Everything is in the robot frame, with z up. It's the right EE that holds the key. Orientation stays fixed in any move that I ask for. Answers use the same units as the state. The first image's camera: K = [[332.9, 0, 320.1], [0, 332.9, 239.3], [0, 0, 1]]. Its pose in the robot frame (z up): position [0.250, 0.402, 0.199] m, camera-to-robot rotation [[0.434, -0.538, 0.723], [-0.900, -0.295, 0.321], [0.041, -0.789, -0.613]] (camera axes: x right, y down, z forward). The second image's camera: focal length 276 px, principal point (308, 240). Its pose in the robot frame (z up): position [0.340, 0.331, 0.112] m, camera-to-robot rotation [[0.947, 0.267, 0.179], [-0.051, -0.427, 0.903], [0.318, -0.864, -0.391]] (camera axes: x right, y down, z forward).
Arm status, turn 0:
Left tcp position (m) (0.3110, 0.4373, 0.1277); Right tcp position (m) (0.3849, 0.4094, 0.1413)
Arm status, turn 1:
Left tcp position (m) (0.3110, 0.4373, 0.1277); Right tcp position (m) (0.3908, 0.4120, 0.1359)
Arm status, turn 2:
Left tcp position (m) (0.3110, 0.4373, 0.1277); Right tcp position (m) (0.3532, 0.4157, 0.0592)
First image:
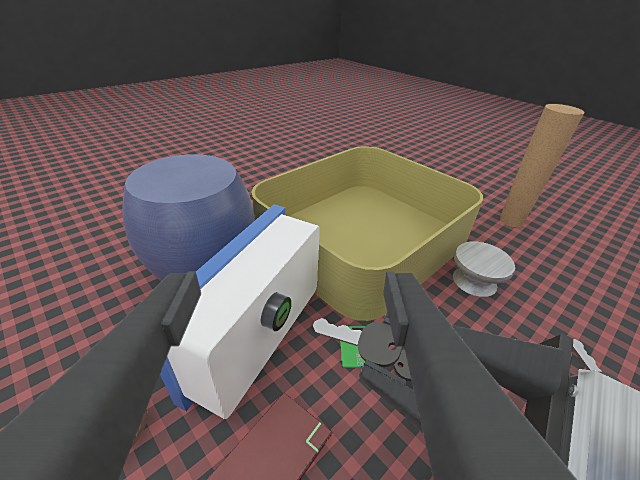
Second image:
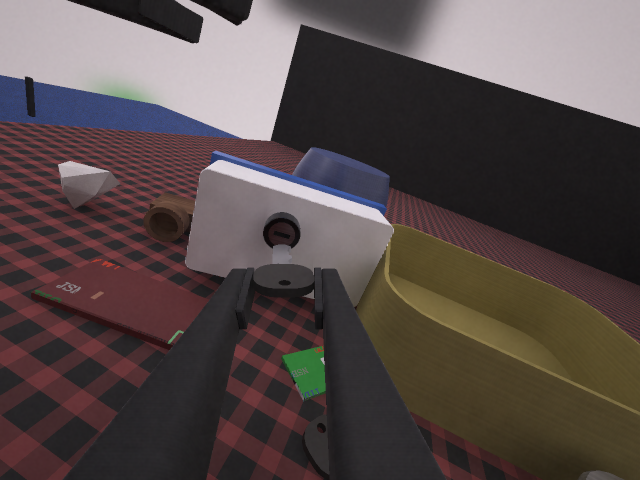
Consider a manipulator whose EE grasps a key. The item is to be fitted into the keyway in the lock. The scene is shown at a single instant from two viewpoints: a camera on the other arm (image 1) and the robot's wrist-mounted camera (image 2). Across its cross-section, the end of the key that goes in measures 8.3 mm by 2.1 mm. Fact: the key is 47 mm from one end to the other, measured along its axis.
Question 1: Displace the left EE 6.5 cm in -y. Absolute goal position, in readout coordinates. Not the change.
(0.3110, 0.3723, 0.1277)
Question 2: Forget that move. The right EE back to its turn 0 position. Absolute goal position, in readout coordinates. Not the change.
(0.3849, 0.4094, 0.1413)
